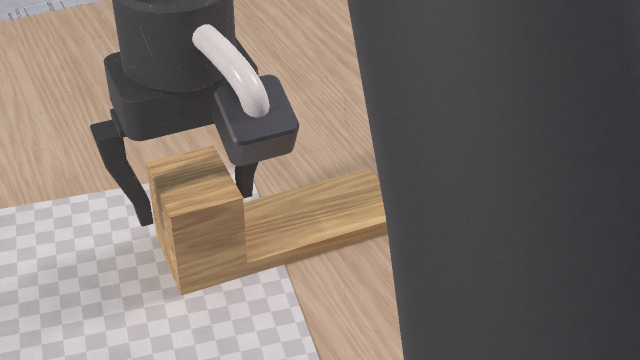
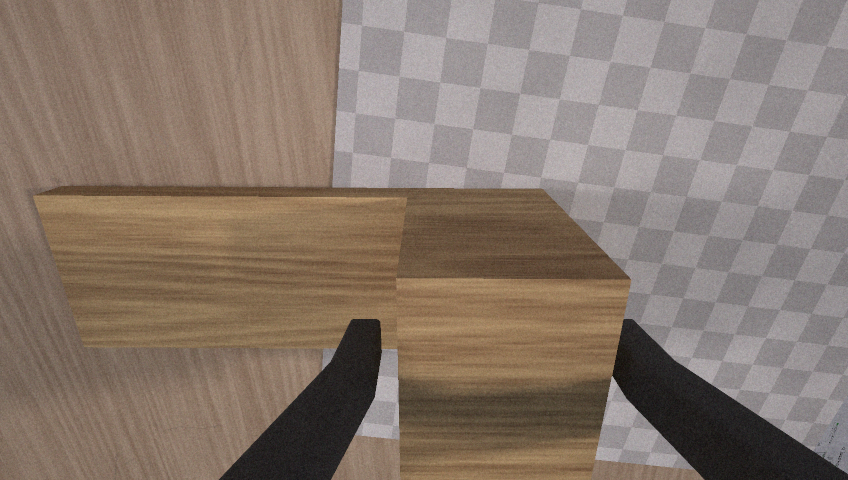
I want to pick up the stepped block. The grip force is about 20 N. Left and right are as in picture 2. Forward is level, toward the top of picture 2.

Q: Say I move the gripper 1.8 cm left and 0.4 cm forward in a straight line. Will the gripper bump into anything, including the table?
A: Yes.
